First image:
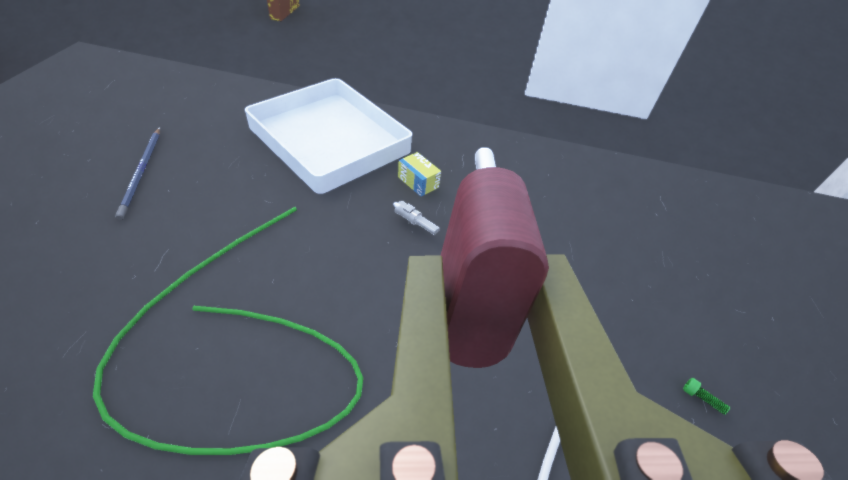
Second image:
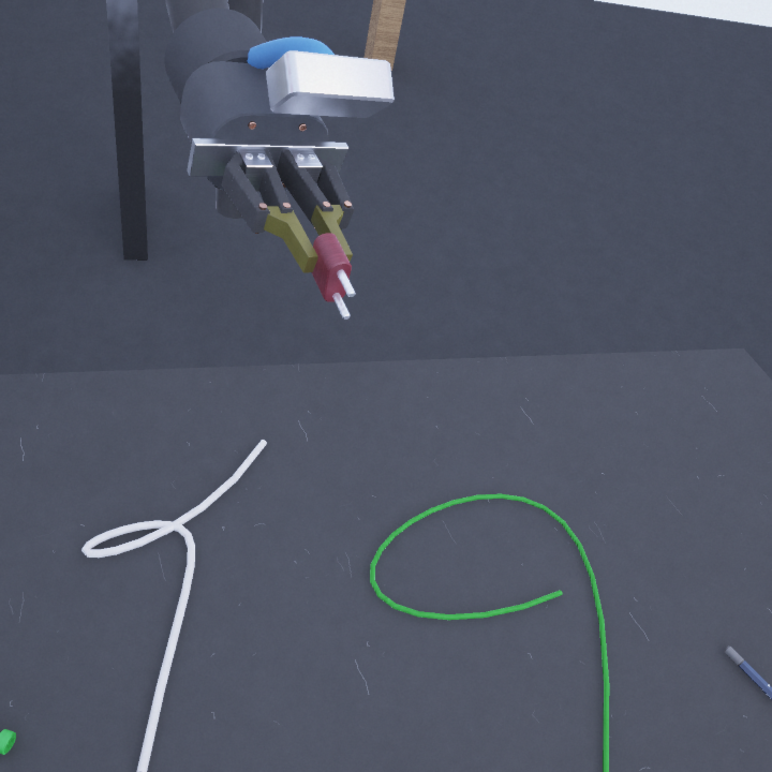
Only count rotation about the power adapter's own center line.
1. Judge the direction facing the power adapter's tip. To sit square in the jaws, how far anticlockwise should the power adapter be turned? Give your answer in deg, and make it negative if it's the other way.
-10.1

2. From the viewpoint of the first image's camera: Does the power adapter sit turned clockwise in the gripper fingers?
Yes

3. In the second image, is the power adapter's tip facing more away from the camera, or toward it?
Toward

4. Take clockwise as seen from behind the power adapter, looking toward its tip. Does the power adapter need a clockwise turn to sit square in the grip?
No
